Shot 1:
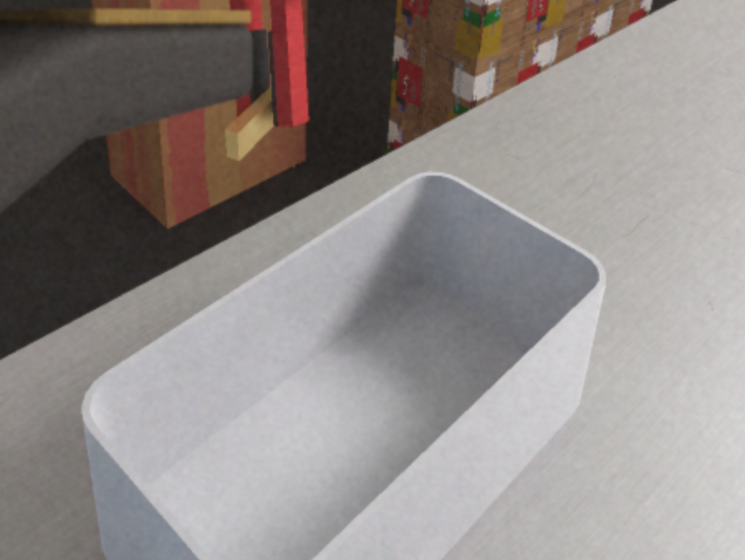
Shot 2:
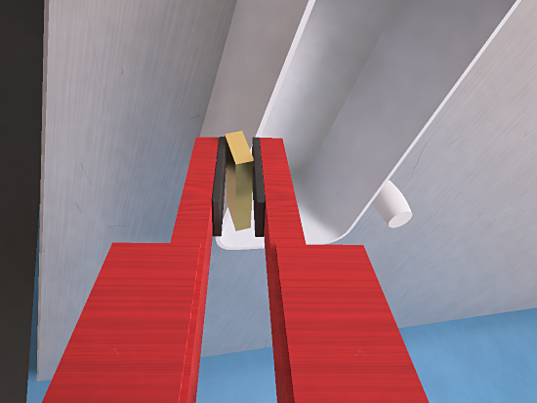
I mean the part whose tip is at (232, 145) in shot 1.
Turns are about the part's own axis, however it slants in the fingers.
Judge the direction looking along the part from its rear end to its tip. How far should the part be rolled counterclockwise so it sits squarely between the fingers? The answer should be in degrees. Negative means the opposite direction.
-16

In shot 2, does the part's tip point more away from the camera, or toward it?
away
